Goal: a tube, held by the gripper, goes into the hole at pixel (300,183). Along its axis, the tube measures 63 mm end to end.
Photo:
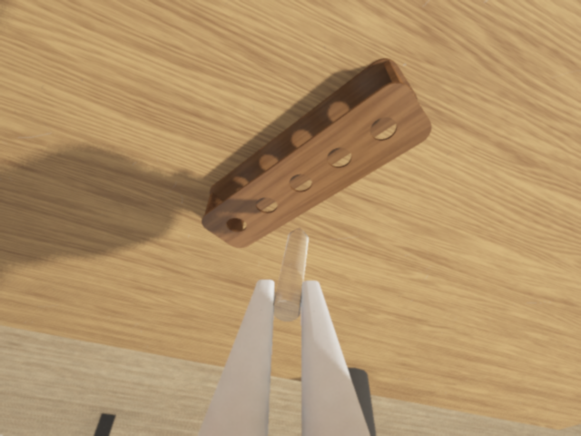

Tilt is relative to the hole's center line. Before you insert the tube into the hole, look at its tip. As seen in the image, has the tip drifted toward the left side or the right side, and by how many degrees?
The right side, 5 degrees
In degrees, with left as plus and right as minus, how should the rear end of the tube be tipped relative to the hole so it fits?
-5°
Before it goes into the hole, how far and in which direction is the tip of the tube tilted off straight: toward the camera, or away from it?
17° away from the camera
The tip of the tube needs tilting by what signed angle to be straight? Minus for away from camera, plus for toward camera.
+17°
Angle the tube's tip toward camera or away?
toward
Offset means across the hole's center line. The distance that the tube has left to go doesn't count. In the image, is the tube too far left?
Yes
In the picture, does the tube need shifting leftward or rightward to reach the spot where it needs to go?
It needs shifting rightward.
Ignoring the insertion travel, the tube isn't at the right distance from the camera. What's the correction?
Bring it closer to the camera.
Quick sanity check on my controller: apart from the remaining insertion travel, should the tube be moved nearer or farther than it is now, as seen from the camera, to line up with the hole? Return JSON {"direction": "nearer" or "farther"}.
{"direction": "nearer"}
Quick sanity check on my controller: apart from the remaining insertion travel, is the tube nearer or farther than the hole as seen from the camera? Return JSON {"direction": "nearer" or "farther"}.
{"direction": "farther"}
